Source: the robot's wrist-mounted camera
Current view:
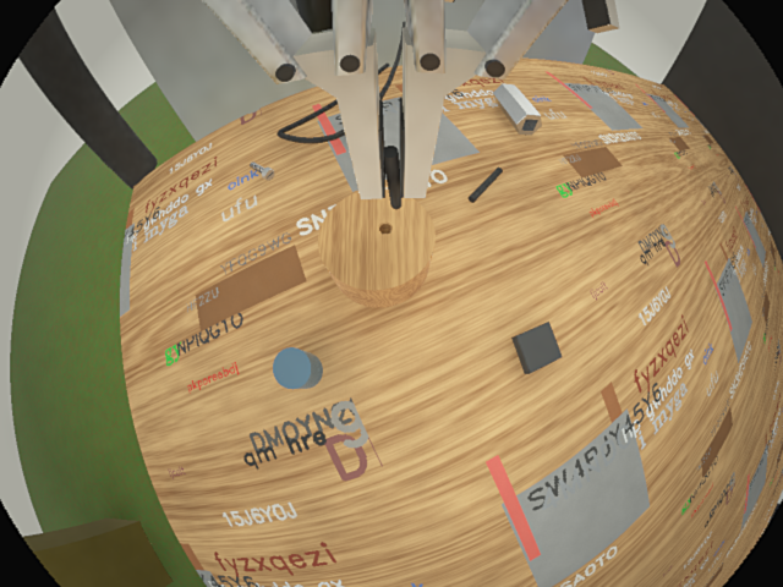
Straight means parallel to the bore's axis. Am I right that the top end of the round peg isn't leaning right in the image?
Yes
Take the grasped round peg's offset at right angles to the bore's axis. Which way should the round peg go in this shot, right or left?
It should go left.
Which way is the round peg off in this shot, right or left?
It's off to the right.
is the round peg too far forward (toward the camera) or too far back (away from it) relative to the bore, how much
too far back, 4 mm
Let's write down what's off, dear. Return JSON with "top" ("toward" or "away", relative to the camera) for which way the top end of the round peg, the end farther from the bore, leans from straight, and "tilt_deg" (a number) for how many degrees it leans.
{"top": "toward", "tilt_deg": 11}
